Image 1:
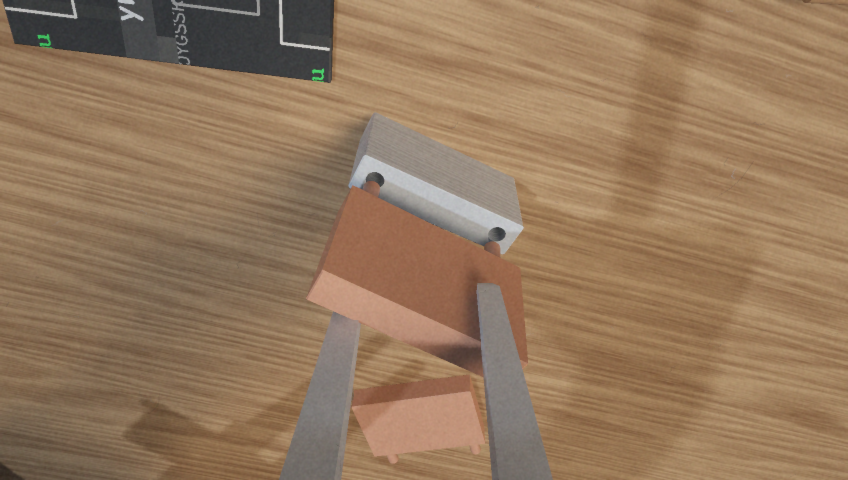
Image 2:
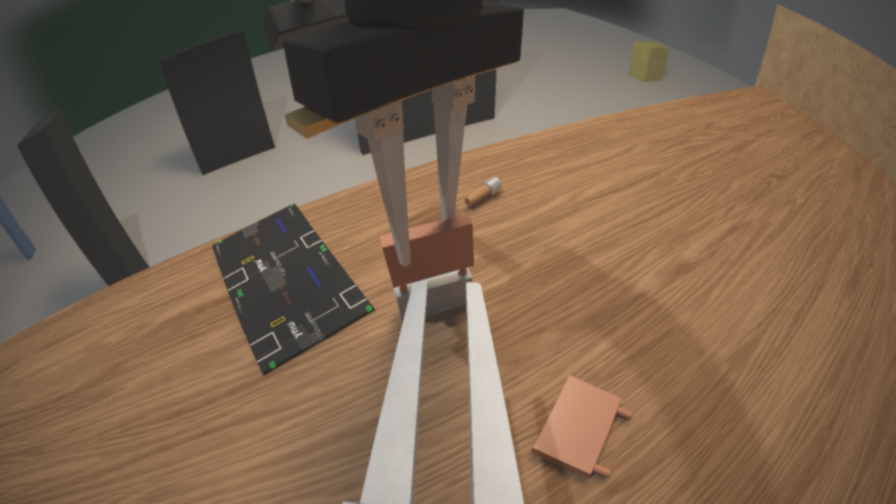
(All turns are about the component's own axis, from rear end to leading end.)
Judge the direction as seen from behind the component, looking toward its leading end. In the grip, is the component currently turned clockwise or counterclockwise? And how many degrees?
clockwise, 27°
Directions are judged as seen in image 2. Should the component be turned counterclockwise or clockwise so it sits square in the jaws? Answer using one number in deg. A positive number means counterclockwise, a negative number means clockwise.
27
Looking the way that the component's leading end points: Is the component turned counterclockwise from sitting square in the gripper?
no
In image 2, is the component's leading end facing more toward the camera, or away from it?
away
